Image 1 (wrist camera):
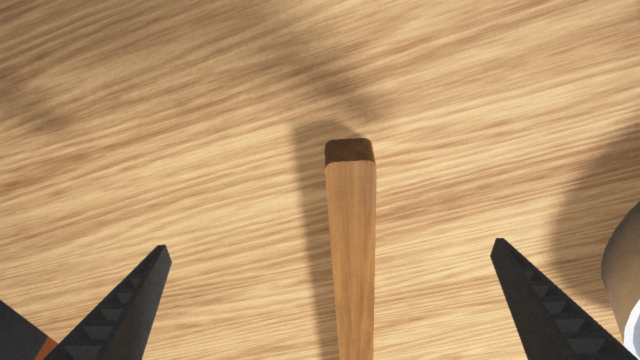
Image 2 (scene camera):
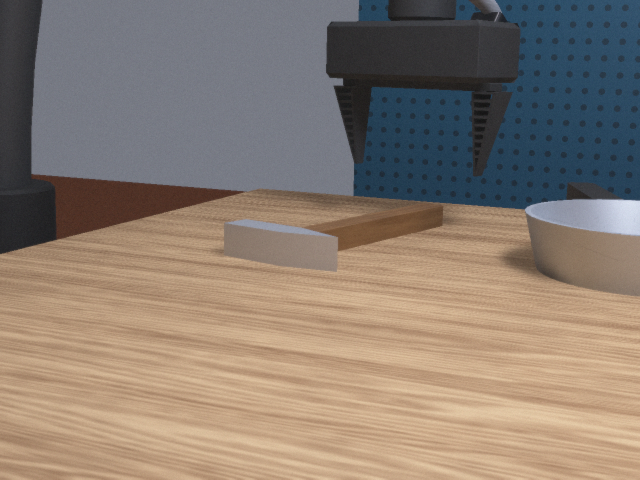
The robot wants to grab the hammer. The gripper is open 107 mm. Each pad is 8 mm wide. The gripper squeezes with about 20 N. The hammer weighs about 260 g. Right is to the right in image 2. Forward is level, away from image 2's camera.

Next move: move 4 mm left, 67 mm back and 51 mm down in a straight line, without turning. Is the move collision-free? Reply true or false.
false
